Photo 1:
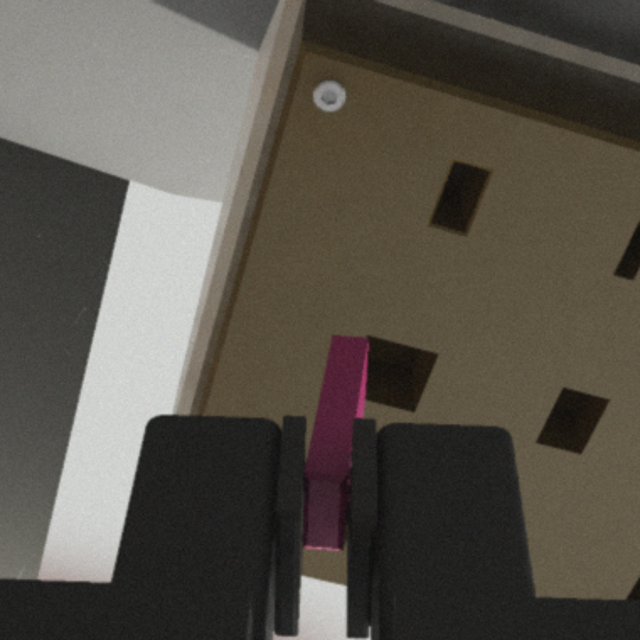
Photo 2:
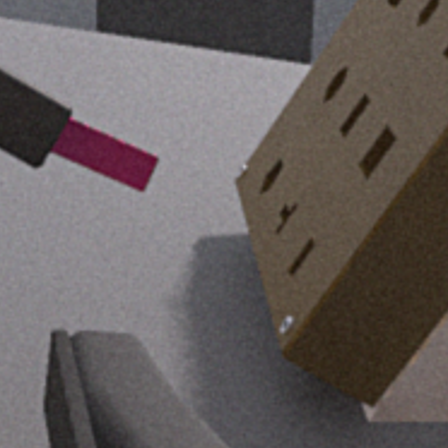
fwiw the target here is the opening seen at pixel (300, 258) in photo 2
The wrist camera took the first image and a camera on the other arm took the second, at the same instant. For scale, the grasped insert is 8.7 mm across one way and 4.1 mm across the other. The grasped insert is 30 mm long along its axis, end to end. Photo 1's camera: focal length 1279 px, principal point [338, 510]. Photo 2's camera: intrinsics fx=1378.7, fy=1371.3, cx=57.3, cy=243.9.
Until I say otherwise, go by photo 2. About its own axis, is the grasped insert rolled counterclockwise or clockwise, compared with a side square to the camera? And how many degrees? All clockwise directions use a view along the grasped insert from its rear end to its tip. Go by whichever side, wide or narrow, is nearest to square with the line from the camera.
Can't tell exactly from this view: somewhere between 11° clockwise and 18° counterclockwise. I'd look again from closer, or from another side.

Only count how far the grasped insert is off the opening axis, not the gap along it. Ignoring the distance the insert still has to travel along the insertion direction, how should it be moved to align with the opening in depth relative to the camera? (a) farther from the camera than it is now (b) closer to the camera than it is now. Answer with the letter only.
a

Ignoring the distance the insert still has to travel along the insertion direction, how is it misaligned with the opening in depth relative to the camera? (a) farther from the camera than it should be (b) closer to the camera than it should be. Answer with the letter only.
b

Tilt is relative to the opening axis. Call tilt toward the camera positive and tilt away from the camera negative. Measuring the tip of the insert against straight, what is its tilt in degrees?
-4°

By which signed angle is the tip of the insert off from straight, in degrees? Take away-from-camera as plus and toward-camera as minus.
+4°

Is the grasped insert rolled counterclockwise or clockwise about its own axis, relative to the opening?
counterclockwise

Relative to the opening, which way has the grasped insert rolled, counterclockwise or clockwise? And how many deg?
15° counterclockwise

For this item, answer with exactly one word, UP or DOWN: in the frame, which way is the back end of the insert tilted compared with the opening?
DOWN

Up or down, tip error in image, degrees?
Up 6°

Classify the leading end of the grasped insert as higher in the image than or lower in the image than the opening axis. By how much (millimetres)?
0.5 mm lower
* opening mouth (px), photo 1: [459, 198]
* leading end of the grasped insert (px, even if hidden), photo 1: [349, 368]
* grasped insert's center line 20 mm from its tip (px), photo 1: [333, 459]
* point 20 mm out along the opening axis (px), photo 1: [468, 268]
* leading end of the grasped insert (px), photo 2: [150, 174]
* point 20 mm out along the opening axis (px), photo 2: [230, 218]
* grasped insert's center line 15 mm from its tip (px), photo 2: [90, 148]
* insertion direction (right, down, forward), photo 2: [0.86, 0.48, 0.16]
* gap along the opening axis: 45.1 mm
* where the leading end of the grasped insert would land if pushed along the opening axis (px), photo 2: [318, 270]
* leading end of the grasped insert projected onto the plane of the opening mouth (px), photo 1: [351, 192]

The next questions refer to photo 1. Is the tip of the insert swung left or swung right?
It's swung right.

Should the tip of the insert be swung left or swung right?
It should be swung left.
